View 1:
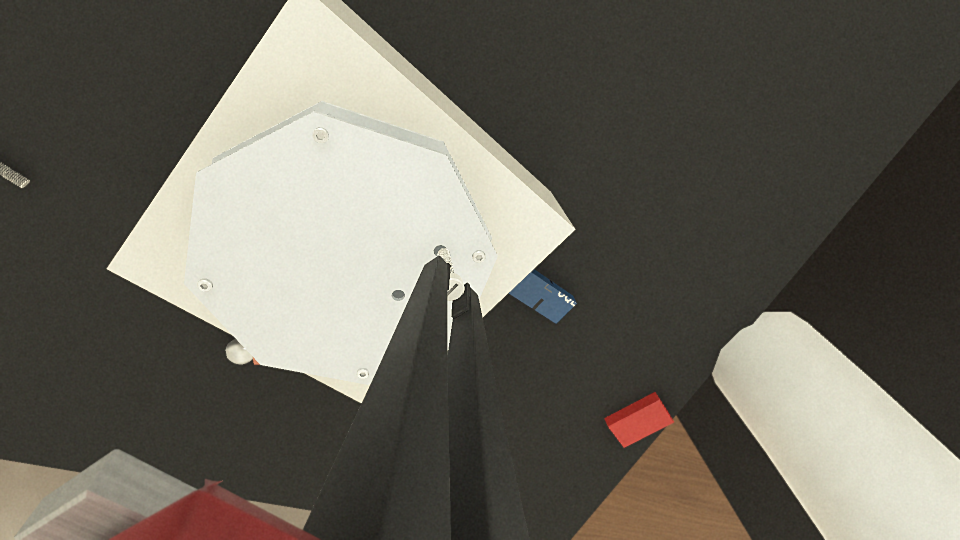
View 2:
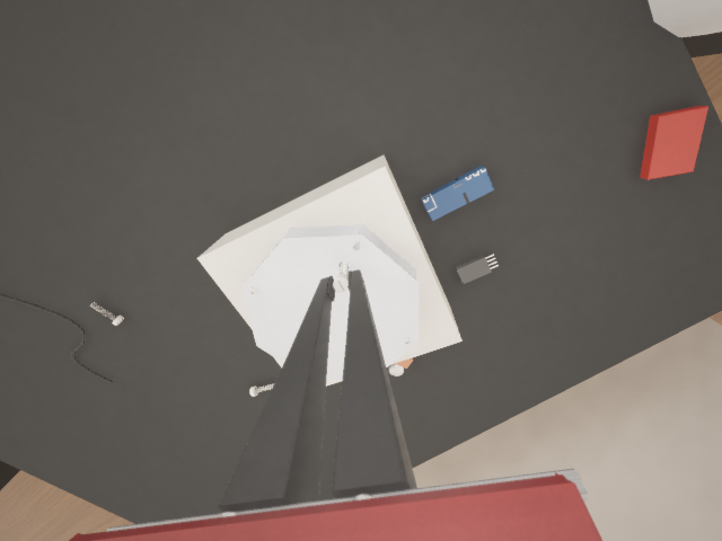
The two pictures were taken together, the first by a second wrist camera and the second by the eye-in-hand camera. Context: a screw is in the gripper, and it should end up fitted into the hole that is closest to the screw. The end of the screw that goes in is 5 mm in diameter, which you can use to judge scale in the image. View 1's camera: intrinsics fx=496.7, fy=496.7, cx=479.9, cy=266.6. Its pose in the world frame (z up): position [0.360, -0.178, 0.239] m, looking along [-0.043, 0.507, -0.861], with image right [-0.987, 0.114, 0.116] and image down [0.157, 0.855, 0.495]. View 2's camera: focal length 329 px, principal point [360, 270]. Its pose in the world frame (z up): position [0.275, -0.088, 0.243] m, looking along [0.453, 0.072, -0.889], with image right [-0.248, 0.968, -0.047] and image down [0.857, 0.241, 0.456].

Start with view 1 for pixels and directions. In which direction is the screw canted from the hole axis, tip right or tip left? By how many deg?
left, 2.5 degrees

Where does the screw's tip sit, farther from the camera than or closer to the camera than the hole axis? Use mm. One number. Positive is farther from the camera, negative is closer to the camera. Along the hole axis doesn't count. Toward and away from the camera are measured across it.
1.0

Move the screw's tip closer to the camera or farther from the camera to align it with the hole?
closer
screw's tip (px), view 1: [443, 253]
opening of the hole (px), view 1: [440, 251]
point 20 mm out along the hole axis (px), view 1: [443, 276]
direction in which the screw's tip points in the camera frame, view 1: [-0.16, -0.50, 0.85]
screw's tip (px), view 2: [345, 264]
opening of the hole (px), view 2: [343, 265]
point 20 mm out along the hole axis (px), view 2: [339, 281]
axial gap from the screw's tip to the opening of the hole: 0.3 mm
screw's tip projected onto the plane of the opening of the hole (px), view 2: [345, 264]
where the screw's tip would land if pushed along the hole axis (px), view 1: [443, 253]
